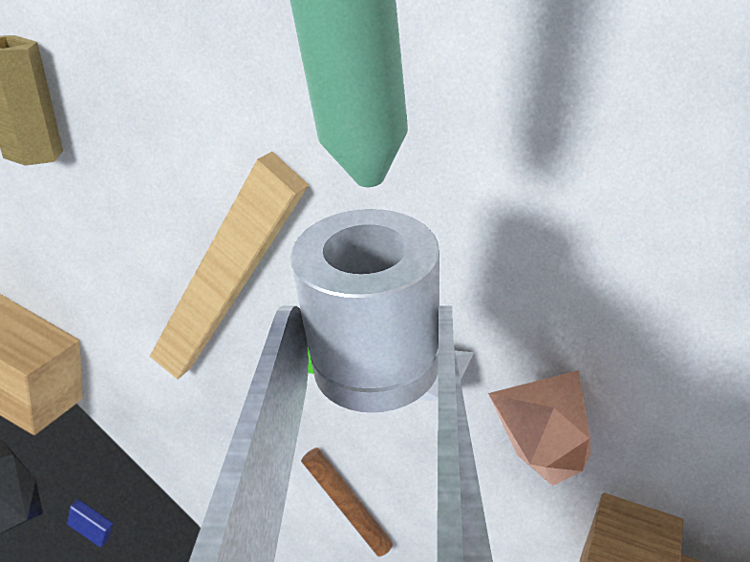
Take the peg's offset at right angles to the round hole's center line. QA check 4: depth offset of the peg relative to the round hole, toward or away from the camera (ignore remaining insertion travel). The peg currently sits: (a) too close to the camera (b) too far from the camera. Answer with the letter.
b
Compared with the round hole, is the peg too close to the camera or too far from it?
Too far
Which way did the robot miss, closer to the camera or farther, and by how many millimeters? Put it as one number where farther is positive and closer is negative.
+5.2 mm
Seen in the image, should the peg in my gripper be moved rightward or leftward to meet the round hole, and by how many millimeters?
Leftward, 2.1 mm
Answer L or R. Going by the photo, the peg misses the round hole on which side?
R
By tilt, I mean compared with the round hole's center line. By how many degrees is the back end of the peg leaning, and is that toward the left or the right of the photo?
3°, toward the left.
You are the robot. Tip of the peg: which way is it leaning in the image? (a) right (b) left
a
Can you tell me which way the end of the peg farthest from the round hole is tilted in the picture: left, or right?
Left
